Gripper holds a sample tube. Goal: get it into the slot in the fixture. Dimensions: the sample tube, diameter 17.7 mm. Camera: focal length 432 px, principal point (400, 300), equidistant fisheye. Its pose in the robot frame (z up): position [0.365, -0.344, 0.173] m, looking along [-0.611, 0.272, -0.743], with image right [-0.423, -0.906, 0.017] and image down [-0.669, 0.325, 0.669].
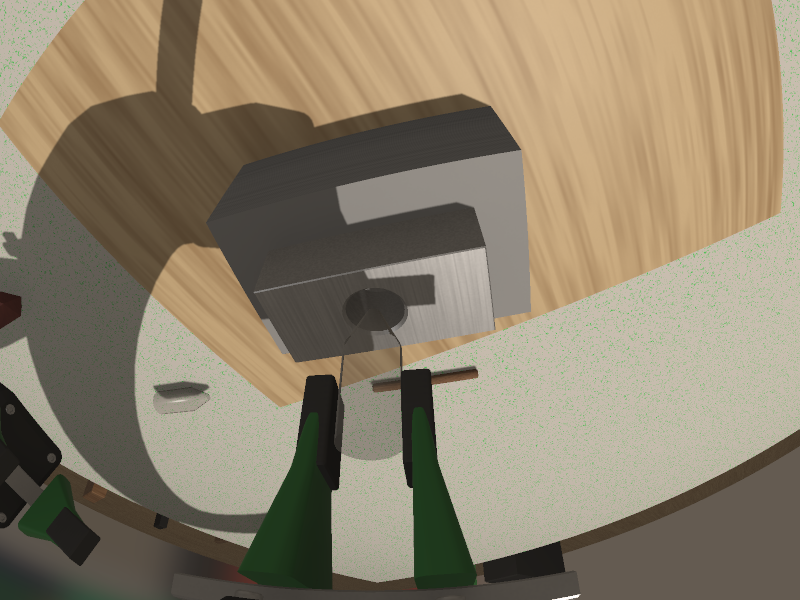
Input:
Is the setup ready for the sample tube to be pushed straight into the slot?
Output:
Yes. It's lined up and straight, so push it straight in.
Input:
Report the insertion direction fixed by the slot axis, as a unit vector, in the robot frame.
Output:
[0.00, 0.00, -1.00]
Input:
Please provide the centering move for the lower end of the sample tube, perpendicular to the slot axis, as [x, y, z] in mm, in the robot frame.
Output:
[-0.2, -0.4, 0.0]
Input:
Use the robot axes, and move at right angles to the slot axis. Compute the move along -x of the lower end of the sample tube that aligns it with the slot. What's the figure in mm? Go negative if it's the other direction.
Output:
0.2
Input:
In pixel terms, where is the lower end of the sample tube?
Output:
(373, 313)
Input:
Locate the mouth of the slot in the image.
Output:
(375, 312)
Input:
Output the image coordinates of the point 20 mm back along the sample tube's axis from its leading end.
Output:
(371, 360)
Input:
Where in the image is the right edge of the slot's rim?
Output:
(404, 314)
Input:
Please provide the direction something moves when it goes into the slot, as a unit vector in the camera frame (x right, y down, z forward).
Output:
[-0.02, -0.67, 0.74]
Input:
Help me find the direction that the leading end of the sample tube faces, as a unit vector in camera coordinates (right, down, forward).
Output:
[-0.02, -0.67, 0.74]
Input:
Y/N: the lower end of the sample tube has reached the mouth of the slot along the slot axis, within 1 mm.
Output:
Yes
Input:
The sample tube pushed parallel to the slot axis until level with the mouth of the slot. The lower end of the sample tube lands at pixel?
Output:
(373, 312)
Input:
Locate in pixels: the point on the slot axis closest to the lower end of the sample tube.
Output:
(375, 313)
